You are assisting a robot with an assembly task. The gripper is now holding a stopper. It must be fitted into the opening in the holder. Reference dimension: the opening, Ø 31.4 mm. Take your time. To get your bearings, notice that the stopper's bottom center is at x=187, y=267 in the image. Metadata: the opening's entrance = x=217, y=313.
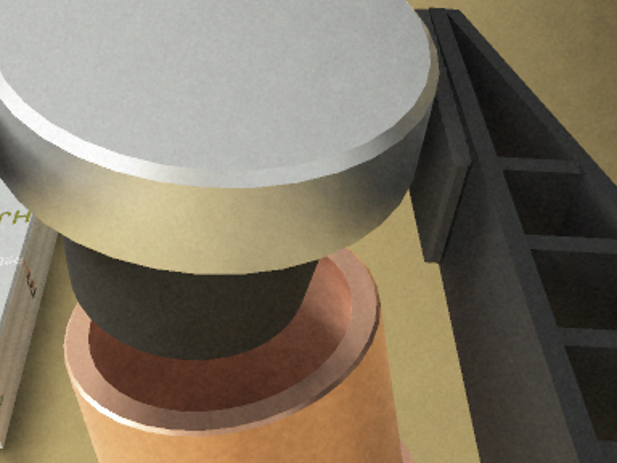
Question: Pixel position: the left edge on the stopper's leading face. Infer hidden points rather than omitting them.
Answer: x=69, y=276
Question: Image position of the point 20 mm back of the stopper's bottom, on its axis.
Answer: x=199, y=130
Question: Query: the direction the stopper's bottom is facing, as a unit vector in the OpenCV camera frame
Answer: [-0.03, 0.77, 0.64]
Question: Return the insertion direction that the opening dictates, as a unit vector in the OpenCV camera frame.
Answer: [0.22, 0.83, 0.51]
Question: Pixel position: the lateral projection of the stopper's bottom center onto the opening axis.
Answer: x=205, y=262
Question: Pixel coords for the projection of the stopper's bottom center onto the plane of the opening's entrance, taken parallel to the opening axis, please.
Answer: x=200, y=318
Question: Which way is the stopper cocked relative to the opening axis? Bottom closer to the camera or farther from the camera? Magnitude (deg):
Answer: 10° farther
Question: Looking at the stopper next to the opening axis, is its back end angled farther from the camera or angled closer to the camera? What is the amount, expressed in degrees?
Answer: 10° closer
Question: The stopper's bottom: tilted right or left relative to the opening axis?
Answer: Left
